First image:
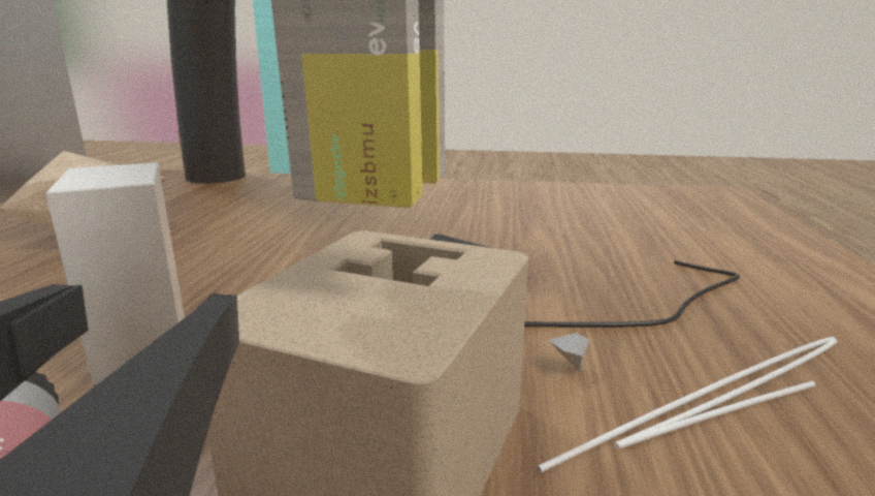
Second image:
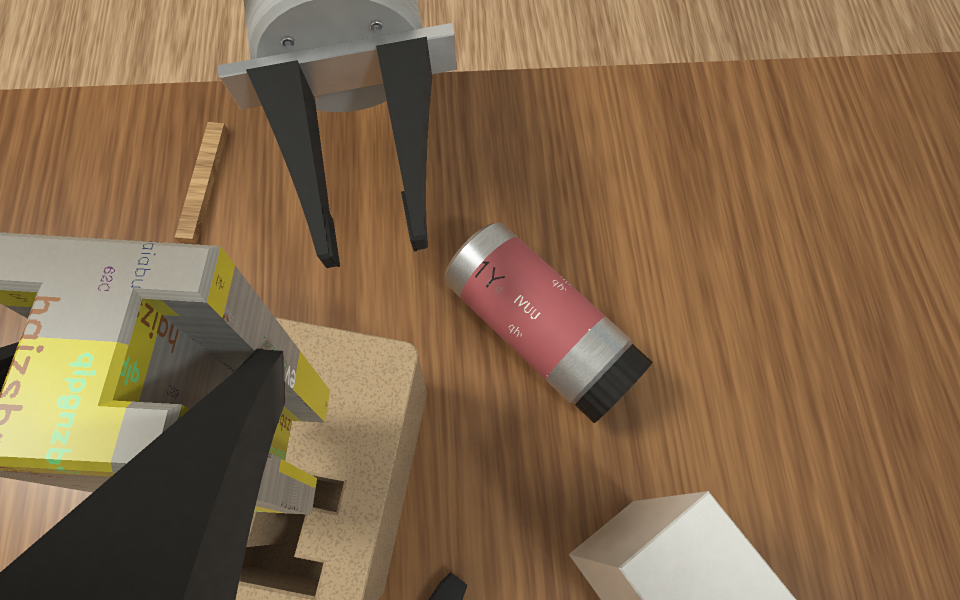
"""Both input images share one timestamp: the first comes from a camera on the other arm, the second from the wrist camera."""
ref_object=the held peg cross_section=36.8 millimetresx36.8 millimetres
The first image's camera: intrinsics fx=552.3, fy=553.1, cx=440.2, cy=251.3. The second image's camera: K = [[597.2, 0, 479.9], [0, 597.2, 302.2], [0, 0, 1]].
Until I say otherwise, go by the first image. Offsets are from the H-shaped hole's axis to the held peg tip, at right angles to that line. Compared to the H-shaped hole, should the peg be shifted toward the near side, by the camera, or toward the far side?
Toward the far side, 21.0 mm.

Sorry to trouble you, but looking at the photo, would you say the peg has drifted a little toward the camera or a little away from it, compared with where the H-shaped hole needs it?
toward

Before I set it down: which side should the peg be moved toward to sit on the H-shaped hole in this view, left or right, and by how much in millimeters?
Right, 8.6 millimeters

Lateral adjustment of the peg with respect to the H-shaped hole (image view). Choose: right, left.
Right

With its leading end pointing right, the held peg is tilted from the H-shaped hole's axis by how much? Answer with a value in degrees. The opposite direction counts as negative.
+1

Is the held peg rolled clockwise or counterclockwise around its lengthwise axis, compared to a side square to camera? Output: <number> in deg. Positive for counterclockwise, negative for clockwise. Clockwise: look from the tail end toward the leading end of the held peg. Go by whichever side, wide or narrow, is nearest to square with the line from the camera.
-22

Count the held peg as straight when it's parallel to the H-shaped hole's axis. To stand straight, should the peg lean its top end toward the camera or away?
away

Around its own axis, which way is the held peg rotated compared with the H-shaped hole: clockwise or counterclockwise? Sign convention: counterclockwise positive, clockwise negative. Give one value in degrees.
+7

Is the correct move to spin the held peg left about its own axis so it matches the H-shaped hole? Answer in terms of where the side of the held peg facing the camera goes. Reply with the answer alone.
yes

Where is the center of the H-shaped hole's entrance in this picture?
(401, 259)

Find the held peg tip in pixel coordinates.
(374, 188)

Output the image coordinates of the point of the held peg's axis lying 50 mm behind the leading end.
(364, 17)

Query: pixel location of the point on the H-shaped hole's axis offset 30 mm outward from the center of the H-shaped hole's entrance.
(400, 180)

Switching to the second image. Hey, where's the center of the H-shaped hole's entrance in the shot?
(276, 526)

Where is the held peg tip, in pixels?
(261, 447)

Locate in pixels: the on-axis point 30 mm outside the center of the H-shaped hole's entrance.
(247, 527)

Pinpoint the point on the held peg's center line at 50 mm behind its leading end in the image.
(195, 410)

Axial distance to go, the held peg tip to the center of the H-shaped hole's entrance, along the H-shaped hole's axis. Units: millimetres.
32.2 mm

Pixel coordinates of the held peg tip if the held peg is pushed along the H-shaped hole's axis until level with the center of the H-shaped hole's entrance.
(289, 458)

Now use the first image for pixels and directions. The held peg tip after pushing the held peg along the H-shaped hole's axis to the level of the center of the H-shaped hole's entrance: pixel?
(378, 281)

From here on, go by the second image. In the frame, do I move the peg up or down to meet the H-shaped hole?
down

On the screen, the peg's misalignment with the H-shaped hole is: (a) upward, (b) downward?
(a) upward
